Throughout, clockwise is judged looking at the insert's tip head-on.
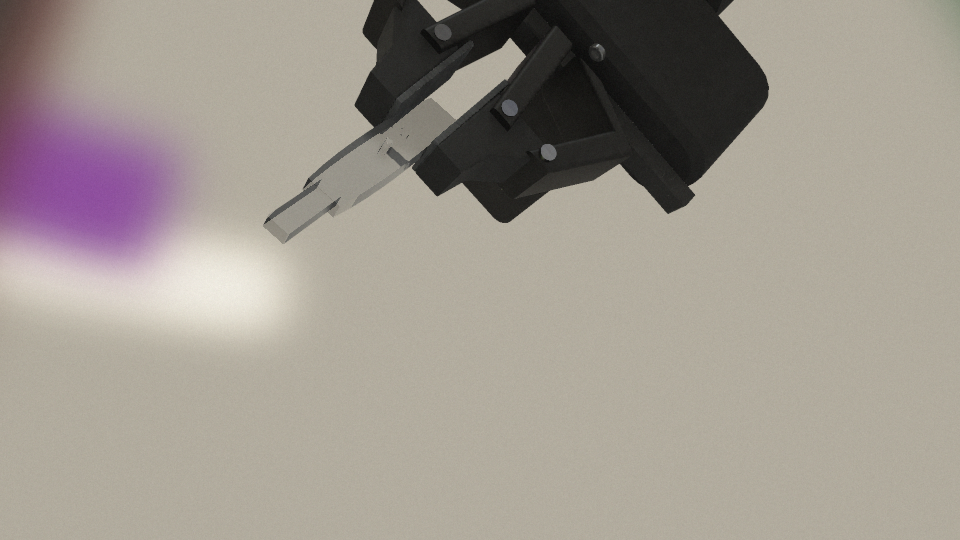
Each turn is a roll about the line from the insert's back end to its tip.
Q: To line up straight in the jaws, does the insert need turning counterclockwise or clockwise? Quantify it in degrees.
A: Clockwise, 8°
